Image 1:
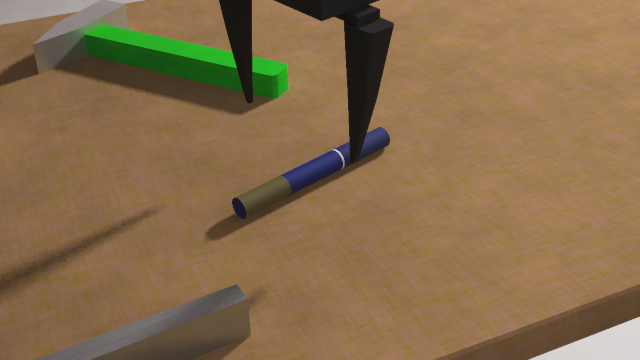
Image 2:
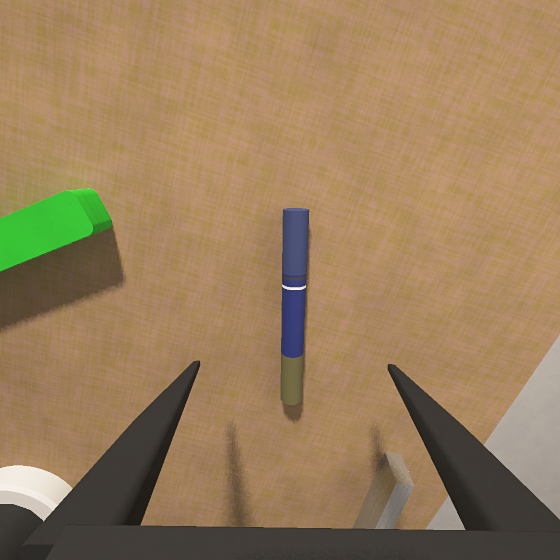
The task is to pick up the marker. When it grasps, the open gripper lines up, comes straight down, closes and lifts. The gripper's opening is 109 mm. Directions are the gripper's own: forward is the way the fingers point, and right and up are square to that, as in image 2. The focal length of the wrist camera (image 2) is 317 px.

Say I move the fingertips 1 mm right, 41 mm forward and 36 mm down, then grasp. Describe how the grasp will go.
It's held firmly, and lifts cleanly.

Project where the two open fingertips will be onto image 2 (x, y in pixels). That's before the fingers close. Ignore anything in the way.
(217, 373) and (364, 375)

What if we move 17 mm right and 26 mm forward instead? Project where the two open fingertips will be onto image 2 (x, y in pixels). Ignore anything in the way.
(235, 340) and (400, 343)

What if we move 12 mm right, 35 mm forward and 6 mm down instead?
(230, 341) and (387, 343)

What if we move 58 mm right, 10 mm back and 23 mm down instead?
(299, 409) and (488, 412)

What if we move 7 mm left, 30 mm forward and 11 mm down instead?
(200, 351) and (360, 354)
